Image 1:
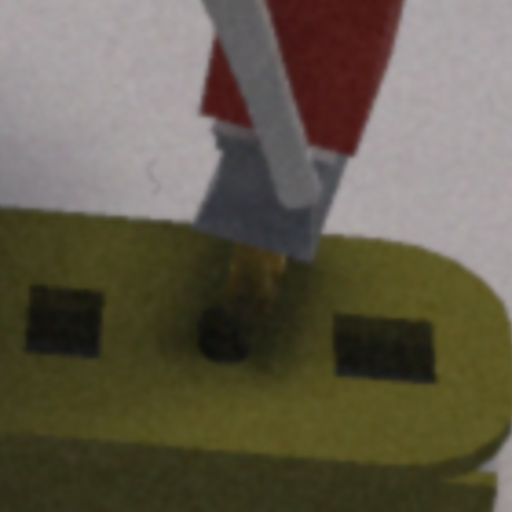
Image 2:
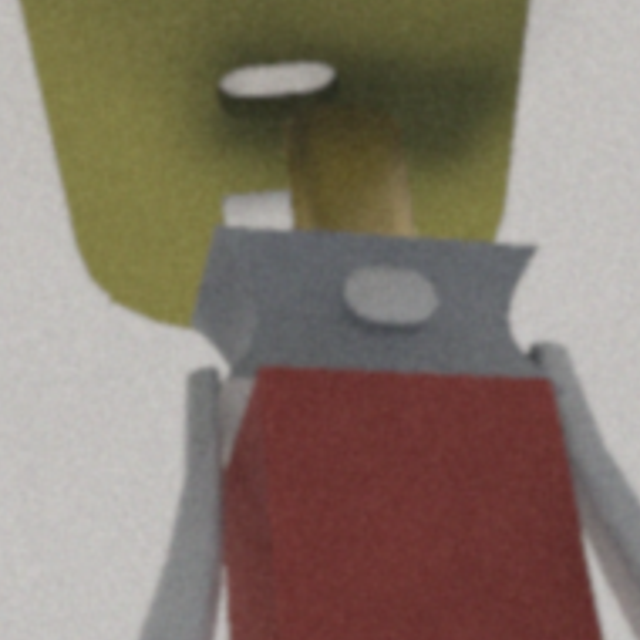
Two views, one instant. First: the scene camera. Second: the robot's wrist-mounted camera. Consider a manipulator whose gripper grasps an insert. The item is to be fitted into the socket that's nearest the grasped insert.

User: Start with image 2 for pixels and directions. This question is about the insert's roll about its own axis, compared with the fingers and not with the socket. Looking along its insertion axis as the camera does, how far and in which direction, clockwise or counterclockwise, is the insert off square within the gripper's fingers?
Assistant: It's 13° clockwise off square in the fingers.
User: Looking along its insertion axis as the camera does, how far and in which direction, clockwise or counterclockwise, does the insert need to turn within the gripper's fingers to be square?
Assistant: It needs to turn 13° counterclockwise in the fingers.
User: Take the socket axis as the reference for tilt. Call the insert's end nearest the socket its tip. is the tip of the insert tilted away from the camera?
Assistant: no
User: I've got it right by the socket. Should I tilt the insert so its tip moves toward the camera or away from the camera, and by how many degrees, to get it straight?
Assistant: Tip away from the camera, 4°
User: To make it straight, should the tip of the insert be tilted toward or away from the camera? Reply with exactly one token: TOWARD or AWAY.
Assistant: AWAY
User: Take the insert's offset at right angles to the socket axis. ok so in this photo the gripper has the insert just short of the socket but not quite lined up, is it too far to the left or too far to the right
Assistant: too far to the right
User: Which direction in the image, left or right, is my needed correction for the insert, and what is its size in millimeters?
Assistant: Left, 6.2 mm
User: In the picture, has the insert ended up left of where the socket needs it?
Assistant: No
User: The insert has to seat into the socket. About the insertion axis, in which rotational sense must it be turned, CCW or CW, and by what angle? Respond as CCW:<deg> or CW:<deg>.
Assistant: CCW:13
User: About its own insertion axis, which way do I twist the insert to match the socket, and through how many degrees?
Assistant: Counterclockwise, through 13 degrees.
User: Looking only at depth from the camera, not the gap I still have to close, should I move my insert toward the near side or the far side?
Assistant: Toward the near side.
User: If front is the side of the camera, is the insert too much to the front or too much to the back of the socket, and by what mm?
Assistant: Too much to the back, 4.0 mm.
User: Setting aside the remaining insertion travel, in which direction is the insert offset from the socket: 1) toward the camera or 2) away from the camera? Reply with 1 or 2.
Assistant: 2
